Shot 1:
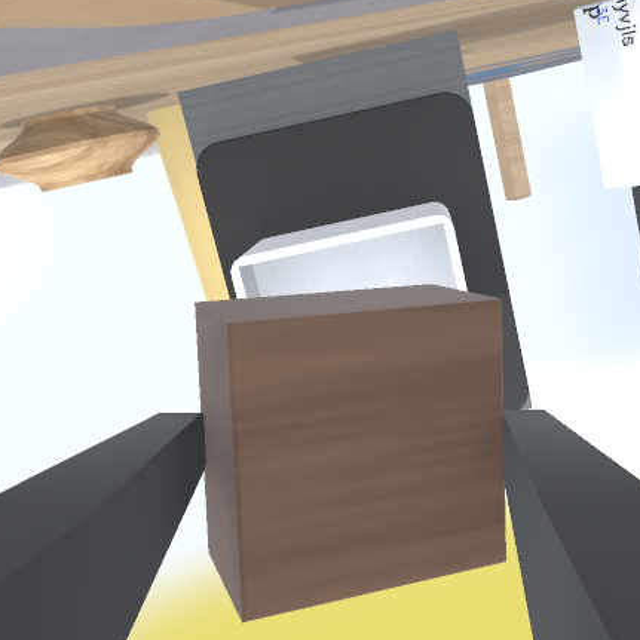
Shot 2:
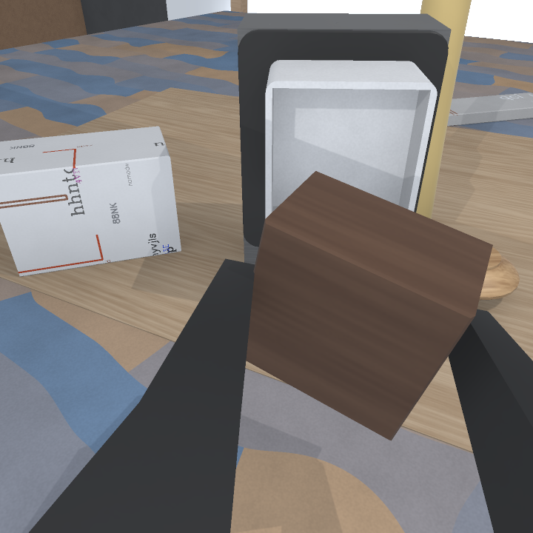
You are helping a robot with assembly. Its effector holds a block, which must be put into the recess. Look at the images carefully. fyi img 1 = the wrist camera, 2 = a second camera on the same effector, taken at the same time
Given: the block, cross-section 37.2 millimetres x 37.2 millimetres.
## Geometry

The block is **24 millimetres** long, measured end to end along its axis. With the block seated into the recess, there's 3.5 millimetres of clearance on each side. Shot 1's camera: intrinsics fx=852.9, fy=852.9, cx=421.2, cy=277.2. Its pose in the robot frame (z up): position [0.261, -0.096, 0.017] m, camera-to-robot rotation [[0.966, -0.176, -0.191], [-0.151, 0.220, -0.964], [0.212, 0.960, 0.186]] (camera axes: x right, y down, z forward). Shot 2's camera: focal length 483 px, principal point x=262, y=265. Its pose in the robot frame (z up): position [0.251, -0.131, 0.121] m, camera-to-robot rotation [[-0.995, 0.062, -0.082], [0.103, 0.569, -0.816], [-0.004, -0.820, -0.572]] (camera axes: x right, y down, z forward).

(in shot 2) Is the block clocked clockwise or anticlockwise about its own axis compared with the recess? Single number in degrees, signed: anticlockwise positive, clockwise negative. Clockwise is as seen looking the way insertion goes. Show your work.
Across its leading end, its midline runs from x=298, y=240 to x=449, y=310
Matched to the recess, that would run from x=296, y=253 to x=454, y=297
So it's rolled about 12° clockwise
Final answer: -12

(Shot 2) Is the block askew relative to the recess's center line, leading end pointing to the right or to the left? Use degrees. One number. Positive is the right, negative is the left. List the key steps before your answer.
Leading end at x=370, y=274
20 mm back along its center line: x=339, y=328
If it were straight, that would be at x=383, y=335
The difference has a component of 42.2 px to the left
At about 5.3 px/mm, that's 42.2 / 5.3 = 8.0 mm
Its back end leans asin(8.0 / 20) = 24° that way, so its leading end points to the right
Final answer: +24

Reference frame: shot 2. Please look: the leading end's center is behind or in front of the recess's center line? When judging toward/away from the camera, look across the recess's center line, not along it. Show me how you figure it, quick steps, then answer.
Shot 2: leading end at x=370, y=274, recess at x=343, y=163
Shot 1: leading end at x=323, y=411, recess at x=364, y=344
Let g be the gap along the axis, d the offset away from shot 2's camera, and s the offset to the right in shot 2
s ≈ 0.9 mm
In shot 2 it looks 25.1 mm out along the axis: 0.4 g + 0.92 d - 0.01 s = 25.1
In shot 1 it looks 11.5 mm out along the axis: 0.27 g - 0.72 d + 0.64 s = 11.5
Solving: g = 52.4 mm, d = 4.5 mm
Final answer: behind
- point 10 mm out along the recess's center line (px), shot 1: x=361, y=357
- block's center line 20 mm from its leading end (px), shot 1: x=369, y=446
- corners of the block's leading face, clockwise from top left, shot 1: x=197, y=304, x=427, y=286, x=433, y=505, x=210, y=547
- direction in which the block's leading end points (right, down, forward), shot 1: [-0.41, -0.08, 0.91]
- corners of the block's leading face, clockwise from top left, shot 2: x=318, y=172, x=489, y=244, x=416, y=363, x=282, y=295
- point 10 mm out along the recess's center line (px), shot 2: x=346, y=176
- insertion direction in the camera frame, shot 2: [0.06, -0.57, 0.82]
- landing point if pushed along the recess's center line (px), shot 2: x=349, y=175
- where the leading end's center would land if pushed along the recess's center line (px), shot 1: x=350, y=328
